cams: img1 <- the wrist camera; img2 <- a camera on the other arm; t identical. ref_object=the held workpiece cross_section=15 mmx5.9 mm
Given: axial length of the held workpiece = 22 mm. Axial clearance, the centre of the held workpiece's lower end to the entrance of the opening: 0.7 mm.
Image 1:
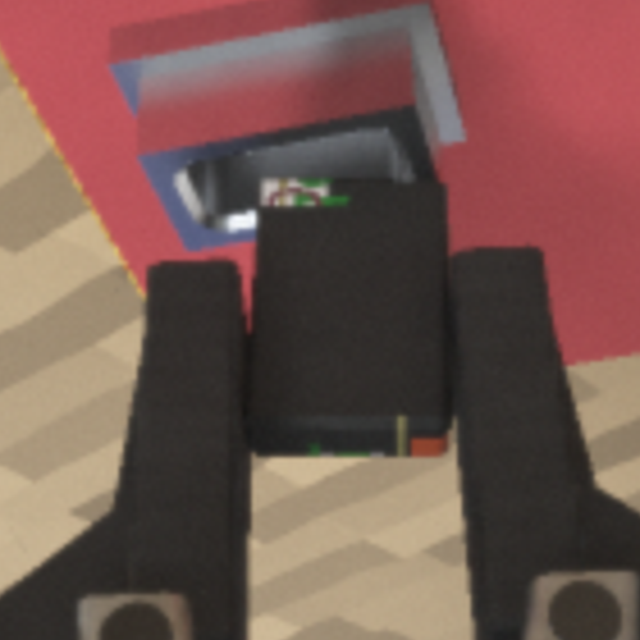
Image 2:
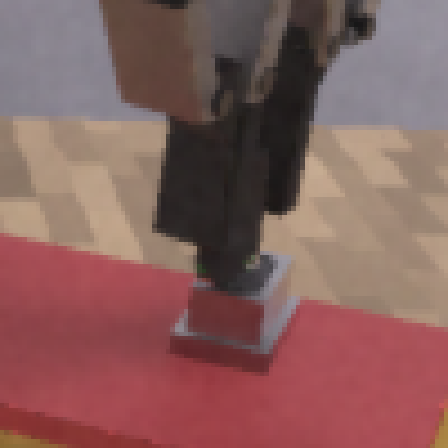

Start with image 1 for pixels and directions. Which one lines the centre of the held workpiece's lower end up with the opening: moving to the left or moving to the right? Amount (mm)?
4.6 mm left
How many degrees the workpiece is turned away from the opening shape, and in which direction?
12° clockwise
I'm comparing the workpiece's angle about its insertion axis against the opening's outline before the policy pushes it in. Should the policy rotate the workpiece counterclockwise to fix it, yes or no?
Yes.
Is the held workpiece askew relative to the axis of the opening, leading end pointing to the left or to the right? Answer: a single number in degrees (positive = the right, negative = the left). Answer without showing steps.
+4
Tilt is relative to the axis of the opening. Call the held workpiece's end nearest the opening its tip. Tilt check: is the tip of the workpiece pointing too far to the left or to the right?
right
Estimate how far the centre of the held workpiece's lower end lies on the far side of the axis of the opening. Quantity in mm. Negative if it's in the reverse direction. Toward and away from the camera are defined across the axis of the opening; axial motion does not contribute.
+1.2
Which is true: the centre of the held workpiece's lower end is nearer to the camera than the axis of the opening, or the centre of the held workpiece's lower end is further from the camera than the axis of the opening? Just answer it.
Further
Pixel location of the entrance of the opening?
(295, 181)
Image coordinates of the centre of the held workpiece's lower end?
(354, 195)
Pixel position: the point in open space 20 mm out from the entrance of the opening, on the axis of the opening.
(301, 397)
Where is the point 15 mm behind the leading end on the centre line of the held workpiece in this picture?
(349, 360)
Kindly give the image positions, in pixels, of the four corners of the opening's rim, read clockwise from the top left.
(179, 171), (388, 132), (408, 192), (208, 228)
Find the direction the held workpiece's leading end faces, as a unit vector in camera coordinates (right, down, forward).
[0.01, -0.81, 0.58]
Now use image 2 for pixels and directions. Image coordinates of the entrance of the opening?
(243, 271)
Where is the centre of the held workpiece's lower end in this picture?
(226, 273)
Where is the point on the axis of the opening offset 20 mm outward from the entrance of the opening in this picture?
(257, 165)
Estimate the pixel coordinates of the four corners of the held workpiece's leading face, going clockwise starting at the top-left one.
(196, 280), (231, 261), (255, 267), (220, 286)
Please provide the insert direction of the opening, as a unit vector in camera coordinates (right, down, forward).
[-0.05, 0.92, 0.38]
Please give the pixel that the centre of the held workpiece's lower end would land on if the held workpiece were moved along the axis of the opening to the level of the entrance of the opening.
(225, 277)
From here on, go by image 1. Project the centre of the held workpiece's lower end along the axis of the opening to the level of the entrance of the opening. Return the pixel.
(353, 188)
